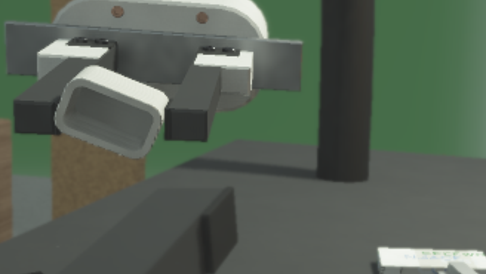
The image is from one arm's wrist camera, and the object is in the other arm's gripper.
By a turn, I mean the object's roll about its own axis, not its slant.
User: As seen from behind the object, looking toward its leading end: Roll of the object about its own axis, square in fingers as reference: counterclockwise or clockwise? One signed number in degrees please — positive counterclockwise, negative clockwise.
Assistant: 20

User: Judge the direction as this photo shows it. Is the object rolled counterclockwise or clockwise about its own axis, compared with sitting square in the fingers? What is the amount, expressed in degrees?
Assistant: Clockwise, 20°
